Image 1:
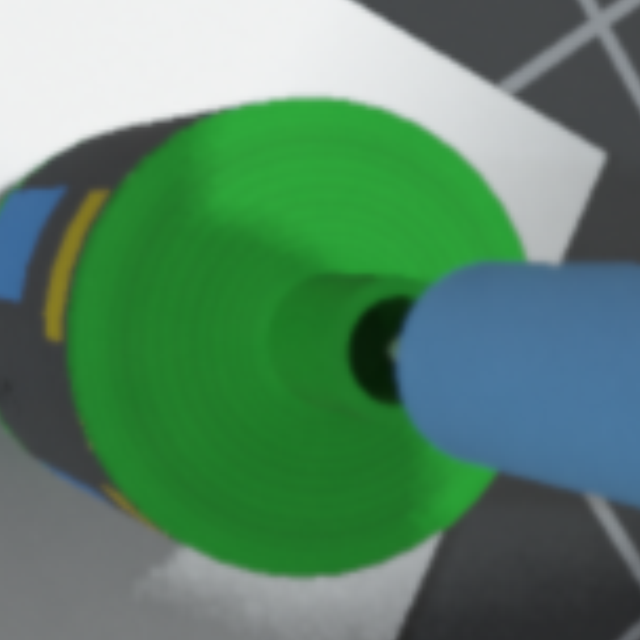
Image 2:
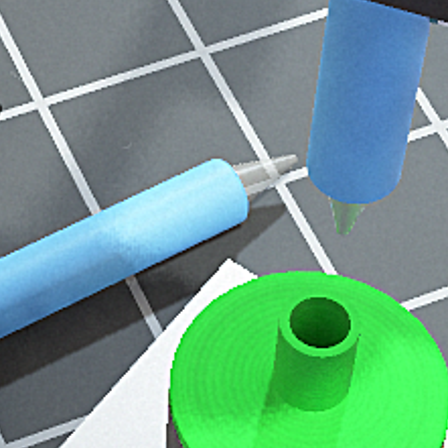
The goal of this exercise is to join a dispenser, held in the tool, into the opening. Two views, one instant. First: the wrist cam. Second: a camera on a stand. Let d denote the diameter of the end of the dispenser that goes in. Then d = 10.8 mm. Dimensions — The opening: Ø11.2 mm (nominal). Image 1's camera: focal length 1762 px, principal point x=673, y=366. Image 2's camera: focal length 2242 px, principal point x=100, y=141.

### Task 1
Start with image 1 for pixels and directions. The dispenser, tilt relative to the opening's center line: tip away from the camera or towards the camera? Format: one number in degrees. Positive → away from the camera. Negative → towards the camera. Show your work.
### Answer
If it were straight, the dispenser would be seen about 23° from end-on
It's seen about 23° from end-on
Its tail end leans 23 - 23 = 0°
Answer: 0
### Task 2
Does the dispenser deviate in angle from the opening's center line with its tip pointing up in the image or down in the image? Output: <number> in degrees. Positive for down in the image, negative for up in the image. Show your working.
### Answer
Tip at x=401, y=350
30 mm back along its center line: x=558, y=372
If it were straight, that would be at x=558, y=375
The difference has a component of 3.3 px up in the image
At about 13.51 px/mm, that's 3.3 / 13.51 = 0.2 mm
Its tail end leans asin(0.2 / 30) = 0° that way
Answer: 0
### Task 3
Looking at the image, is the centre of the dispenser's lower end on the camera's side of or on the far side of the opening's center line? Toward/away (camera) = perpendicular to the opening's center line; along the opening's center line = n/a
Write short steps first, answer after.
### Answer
Image 1: tip at x=401, y=350, opening at x=400, y=351
Image 2: tip at x=342, y=230, opening at x=320, y=322
Let g be the gap along the axis, d the offset away from image 1's camera, and s the offset downward in image 1
s ≈ -0.1 mm
In image 1 it looks 0.1 mm out along the axis: 0.39 g + 0.92 d = 0.1
In image 2 it looks 16.7 mm out along the axis: 0.56 g - 0.81 d + 0.16 s = 16.7
Solving: g = 18.6 mm, d = -7.8 mm
Answer: Camera's side
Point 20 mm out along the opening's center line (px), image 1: x=485, y=365
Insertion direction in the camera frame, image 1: [-0.52, -0.07, 0.85]
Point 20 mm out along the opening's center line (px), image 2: x=329, y=258
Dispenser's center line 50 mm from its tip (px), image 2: x=373, y=47
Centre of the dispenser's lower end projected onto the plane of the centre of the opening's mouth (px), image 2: x=333, y=290
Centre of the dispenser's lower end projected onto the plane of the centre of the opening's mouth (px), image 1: x=327, y=338
